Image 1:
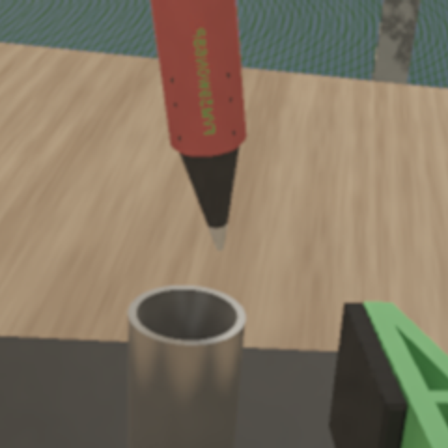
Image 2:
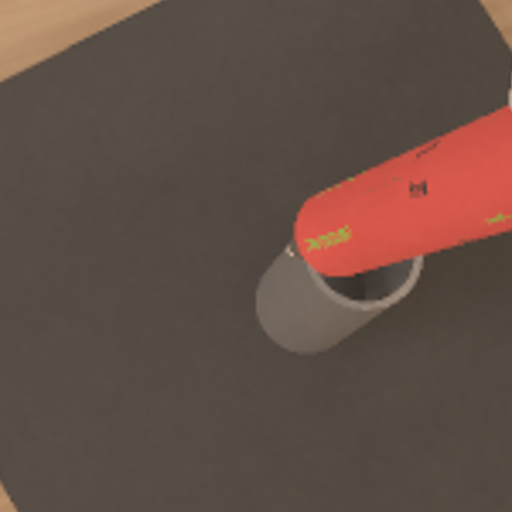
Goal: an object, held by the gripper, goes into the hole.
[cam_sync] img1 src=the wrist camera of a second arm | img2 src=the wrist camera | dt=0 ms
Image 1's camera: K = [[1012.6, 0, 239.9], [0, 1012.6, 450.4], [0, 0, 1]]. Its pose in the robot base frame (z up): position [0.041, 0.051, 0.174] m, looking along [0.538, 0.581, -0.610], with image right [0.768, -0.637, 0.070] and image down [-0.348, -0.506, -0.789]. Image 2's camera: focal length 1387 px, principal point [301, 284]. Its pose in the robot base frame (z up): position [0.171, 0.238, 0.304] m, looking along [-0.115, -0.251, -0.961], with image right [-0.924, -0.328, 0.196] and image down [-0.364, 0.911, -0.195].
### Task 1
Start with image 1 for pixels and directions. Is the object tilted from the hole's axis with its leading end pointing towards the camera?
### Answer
no
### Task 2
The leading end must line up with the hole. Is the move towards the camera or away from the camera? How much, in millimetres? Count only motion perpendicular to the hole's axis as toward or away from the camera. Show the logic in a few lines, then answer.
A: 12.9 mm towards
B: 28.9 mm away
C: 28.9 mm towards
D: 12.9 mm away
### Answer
Image 1: leading end at [220, 248], hole at [187, 313]
Image 2: leading end at [290, 250], hole at [363, 249]
Let g be the gap along the axis, d the offset away from image 1's camera, and s the offset to the right in image 1
s ≈ 5.2 mm
In image 1 it looks 11.9 mm out along the axis: 0.87 g + 0.5 d - 0.01 s = 11.9
In image 2 it looks -8.7 mm out along the axis: 0.32 g - 0.92 d + 0.21 s = -8.7
Solving: g = 6.4 mm, d = 12.9 mm
Answer: A
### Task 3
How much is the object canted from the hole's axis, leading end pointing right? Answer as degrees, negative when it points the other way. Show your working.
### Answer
Leading end at [220, 248]
30 mm back along its center line: [202, 84]
If it were straight, that would be at [231, 79]
The difference has a component of 28.3 px left
At about 6.23 px/mm, that's 28.3 / 6.23 = 4.5 mm
Its back end leans asin(4.5 / 30) = 9° that way, so its leading end points right
Answer: 9
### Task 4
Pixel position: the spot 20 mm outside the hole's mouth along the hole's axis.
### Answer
[191, 205]
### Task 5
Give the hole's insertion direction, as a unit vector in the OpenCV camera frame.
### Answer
[-0.07, 0.79, 0.61]
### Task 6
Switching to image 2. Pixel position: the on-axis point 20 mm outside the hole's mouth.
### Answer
[395, 221]
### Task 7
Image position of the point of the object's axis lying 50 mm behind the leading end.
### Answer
[419, 202]
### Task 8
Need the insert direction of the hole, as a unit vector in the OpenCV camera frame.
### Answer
[-0.20, 0.19, 0.96]
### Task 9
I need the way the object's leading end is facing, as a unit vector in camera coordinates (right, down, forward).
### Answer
[-0.33, 0.10, 0.94]
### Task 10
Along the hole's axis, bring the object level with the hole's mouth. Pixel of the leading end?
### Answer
[282, 258]
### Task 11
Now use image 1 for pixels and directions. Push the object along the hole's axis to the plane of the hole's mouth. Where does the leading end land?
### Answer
[218, 280]
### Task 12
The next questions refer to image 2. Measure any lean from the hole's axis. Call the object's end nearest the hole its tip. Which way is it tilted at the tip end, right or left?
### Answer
left
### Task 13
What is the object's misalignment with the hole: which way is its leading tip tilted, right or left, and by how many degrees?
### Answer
Left, 8 degrees
